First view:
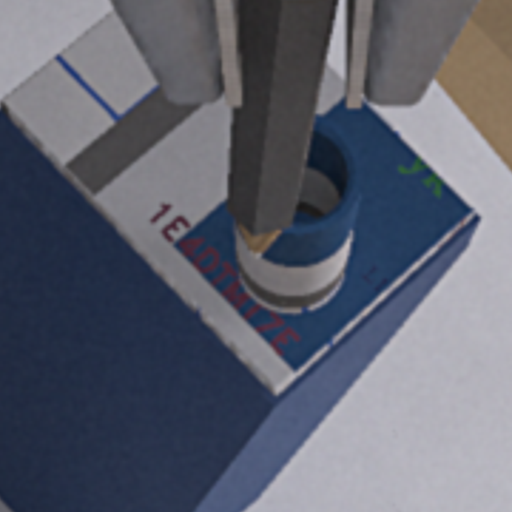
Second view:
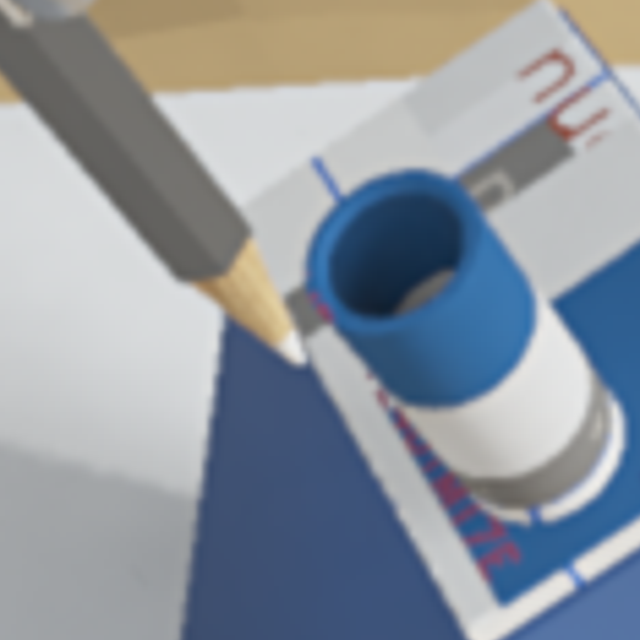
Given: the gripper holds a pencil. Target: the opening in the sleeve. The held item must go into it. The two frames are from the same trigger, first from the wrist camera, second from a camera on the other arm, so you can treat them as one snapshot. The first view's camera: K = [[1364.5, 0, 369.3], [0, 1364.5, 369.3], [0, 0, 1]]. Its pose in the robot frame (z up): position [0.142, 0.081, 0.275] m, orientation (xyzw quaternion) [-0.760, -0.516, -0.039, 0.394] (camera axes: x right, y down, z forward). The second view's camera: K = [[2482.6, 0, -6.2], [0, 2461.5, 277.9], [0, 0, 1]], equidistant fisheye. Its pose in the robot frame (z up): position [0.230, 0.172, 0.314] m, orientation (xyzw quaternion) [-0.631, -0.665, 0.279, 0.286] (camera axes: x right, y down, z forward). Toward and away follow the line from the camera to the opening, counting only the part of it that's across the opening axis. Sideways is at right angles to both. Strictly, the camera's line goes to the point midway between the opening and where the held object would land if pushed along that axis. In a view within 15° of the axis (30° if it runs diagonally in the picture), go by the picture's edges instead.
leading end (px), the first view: (255, 256)
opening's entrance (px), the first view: (298, 171)
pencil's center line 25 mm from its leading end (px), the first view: (263, 198)
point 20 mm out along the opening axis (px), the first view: (302, 118)
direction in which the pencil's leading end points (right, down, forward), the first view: [-0.12, 0.23, 0.97]
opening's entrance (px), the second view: (391, 249)
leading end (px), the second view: (300, 359)
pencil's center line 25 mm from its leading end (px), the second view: (199, 234)
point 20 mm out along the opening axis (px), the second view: (310, 145)
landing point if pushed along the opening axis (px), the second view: (301, 360)
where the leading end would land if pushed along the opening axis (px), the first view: (255, 256)

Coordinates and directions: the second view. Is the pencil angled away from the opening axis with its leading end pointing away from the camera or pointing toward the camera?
away

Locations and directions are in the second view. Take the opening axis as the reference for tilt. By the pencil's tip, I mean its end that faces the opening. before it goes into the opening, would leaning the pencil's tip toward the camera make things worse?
no

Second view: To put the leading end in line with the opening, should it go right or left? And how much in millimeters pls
15 mm right

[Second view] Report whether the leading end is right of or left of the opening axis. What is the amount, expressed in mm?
15 mm left

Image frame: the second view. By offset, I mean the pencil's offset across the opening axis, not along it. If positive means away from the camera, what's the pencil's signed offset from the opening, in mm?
-4 mm

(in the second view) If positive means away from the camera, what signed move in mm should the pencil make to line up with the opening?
+4 mm

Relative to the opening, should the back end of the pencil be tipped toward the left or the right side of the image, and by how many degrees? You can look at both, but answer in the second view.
Toward the left side, 2 degrees

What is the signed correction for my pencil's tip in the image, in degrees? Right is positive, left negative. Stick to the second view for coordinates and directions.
2°
